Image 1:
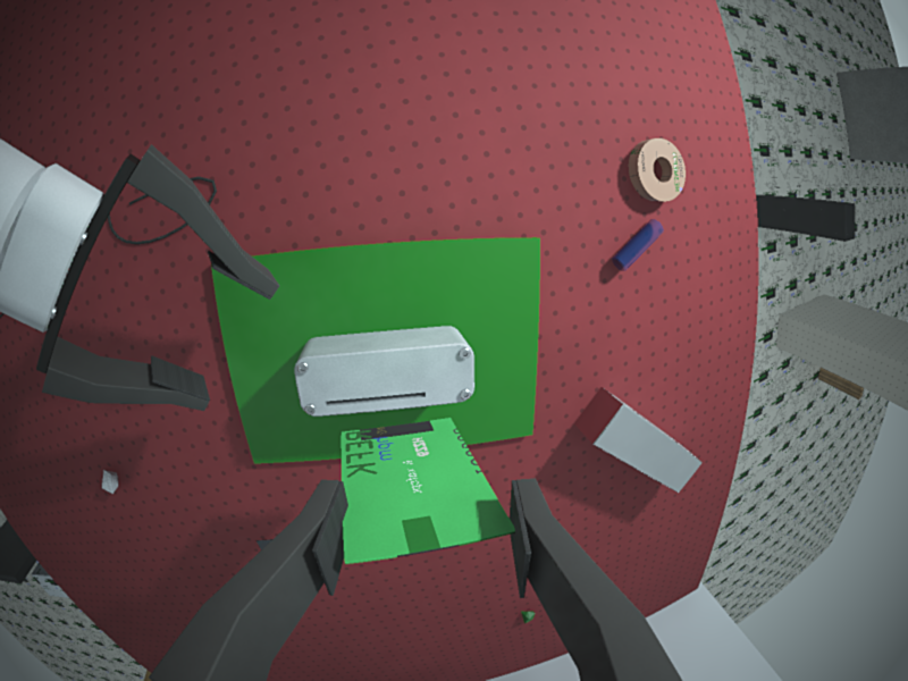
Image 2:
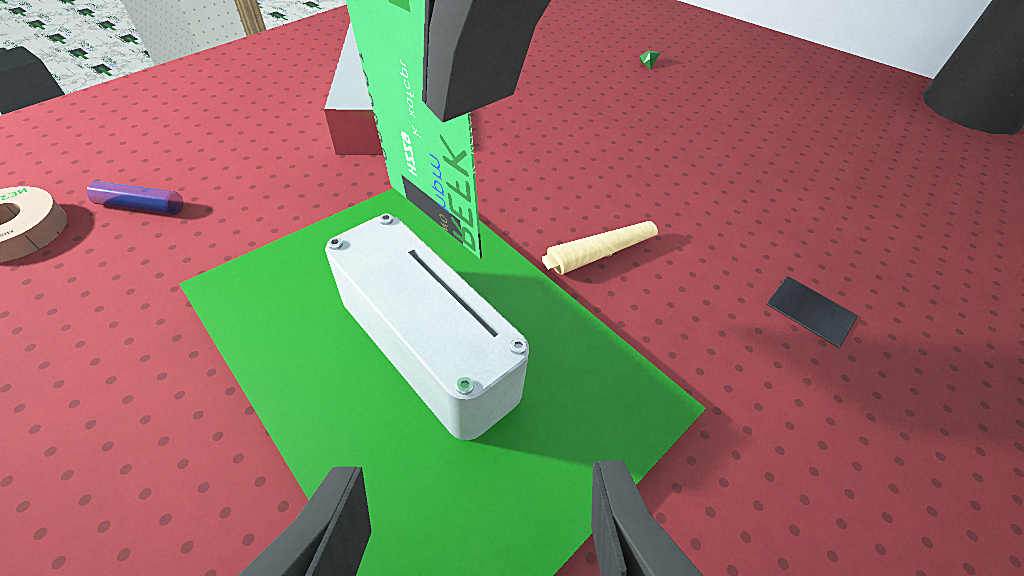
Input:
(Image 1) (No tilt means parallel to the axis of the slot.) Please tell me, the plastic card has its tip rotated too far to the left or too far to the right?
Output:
Too far to the left.
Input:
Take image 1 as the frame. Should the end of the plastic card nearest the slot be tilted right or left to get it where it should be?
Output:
right
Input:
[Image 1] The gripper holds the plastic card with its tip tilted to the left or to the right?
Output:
The tip is tilted to the left.
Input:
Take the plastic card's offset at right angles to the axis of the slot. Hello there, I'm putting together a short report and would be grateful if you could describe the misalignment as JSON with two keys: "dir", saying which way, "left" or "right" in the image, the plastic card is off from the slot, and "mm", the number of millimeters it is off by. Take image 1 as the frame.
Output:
{"dir": "right", "mm": 9.8}
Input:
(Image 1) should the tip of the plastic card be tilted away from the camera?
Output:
no
